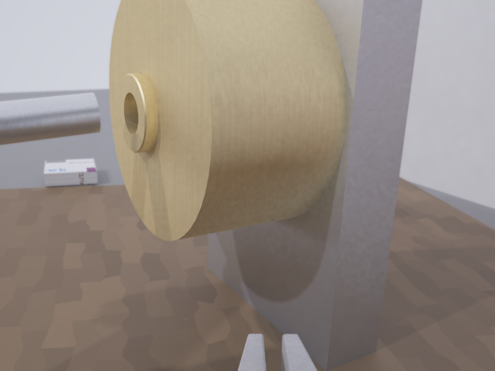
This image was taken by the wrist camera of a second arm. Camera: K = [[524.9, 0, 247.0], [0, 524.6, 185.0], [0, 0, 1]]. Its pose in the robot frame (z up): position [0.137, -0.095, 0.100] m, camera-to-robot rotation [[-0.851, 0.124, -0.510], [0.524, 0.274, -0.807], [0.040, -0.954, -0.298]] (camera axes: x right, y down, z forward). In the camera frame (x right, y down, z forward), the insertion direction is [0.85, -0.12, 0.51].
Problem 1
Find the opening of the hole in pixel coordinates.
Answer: (130, 113)

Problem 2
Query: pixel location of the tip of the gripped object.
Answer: (95, 112)

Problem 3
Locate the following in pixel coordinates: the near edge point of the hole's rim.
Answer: (138, 113)

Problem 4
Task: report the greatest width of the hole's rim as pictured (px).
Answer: 42

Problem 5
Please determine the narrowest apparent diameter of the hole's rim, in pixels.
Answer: 14

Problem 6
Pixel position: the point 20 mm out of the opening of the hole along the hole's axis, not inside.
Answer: (58, 117)

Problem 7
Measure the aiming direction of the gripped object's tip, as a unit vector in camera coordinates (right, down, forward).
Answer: [0.90, -0.17, 0.41]

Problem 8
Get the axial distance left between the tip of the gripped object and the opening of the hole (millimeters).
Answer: 10.1

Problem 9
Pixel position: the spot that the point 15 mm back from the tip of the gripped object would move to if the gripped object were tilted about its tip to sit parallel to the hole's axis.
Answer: (38, 115)

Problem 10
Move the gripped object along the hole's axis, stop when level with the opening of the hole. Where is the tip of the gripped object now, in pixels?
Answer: (130, 110)

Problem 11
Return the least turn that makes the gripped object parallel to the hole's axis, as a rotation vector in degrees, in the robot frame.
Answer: [0, -4, 5]

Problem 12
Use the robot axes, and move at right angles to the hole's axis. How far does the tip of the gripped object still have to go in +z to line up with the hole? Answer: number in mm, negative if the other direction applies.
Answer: -0.9

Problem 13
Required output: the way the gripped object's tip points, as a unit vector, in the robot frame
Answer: [-0.99, 0.09, 0.08]

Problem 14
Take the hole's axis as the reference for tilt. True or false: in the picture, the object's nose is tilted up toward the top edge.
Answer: True

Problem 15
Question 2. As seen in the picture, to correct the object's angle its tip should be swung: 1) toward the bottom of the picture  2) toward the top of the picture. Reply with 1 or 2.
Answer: 1

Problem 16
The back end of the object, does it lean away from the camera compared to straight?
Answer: Yes
